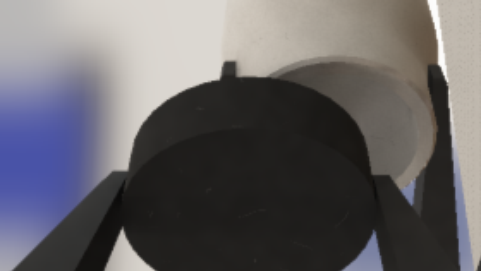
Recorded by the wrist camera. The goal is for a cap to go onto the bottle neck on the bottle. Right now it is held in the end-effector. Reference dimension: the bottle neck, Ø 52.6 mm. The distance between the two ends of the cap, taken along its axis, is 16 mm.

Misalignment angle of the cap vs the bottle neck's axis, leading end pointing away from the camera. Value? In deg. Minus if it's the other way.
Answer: -3
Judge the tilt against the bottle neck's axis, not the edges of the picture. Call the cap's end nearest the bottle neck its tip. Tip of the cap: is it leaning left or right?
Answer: Left.
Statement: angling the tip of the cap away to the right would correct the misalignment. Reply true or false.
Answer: true
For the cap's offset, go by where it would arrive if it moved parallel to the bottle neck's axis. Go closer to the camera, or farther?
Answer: Farther.
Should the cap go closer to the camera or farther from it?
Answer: Farther
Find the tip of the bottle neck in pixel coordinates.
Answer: (334, 141)
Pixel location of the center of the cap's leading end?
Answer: (250, 165)
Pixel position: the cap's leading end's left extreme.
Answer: (132, 168)
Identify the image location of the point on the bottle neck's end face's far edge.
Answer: (331, 210)
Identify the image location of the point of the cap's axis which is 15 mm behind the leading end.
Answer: (249, 215)
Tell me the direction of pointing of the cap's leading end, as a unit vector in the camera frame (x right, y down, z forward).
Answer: [-0.03, -0.57, 0.82]
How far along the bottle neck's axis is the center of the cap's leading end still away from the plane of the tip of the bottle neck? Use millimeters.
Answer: 12.3 mm
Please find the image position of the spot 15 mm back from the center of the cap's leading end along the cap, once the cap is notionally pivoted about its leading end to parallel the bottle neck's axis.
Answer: (247, 213)
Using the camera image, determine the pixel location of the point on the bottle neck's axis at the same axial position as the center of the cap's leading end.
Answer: (336, 175)
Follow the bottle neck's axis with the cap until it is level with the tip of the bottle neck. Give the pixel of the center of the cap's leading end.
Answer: (252, 131)
